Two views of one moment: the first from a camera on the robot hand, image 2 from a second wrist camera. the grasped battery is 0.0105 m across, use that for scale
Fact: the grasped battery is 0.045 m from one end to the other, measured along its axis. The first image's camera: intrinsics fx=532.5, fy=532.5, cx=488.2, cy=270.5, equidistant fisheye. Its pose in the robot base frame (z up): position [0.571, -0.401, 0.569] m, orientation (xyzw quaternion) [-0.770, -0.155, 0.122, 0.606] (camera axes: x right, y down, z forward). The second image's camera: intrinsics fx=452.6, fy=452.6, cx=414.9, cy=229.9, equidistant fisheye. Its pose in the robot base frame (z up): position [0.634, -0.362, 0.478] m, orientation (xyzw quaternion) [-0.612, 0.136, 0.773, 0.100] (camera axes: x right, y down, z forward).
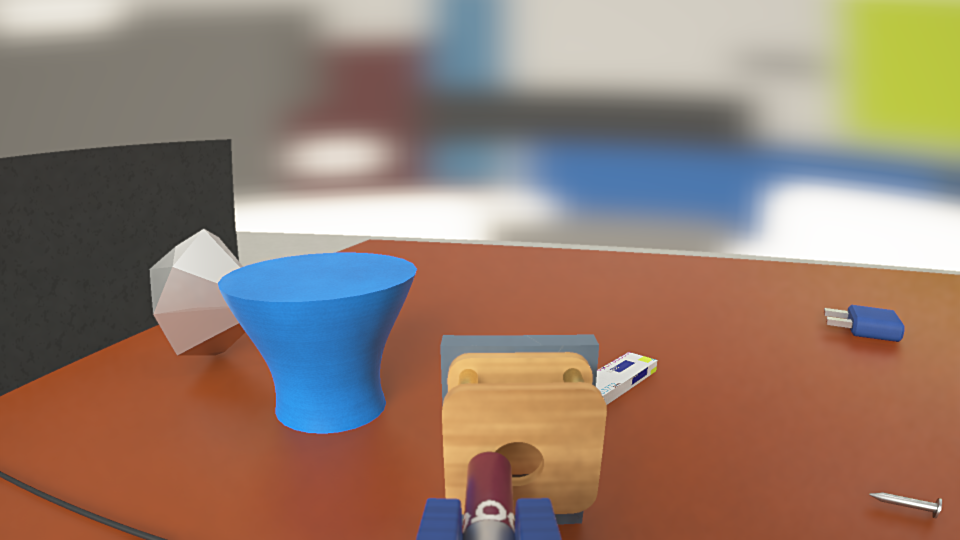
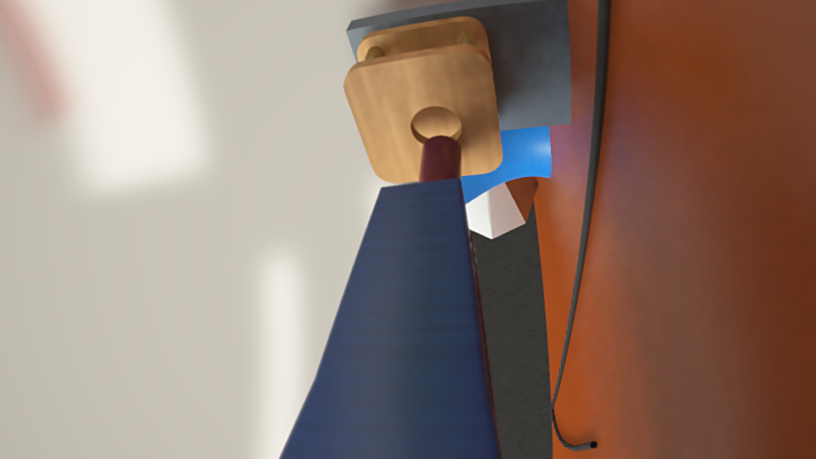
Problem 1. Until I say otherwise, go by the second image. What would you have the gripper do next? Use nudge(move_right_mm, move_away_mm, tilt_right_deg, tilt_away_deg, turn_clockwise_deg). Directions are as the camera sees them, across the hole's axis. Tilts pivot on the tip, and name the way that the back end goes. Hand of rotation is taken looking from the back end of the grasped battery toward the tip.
nudge(-1.9, -6.4, 0, 0, 0)
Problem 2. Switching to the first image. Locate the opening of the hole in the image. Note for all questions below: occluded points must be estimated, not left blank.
(516, 464)
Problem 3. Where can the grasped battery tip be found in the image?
(489, 468)
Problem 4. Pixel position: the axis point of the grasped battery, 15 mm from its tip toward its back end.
(489, 507)
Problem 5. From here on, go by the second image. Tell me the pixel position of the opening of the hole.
(436, 127)
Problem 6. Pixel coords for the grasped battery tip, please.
(441, 150)
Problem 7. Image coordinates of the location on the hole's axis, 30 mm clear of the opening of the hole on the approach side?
(429, 210)
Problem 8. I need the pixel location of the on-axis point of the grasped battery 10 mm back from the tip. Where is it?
(440, 175)
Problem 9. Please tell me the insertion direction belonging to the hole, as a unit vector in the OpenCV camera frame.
[0.08, -0.75, 0.66]
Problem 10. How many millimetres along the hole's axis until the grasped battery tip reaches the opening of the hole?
1 mm
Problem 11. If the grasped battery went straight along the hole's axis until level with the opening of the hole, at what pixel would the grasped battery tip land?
(441, 147)
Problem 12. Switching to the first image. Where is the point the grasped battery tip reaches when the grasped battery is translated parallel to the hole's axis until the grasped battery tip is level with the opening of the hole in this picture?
(489, 465)
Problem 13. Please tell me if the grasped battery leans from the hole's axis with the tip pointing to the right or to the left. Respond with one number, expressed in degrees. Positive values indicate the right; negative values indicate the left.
0.3
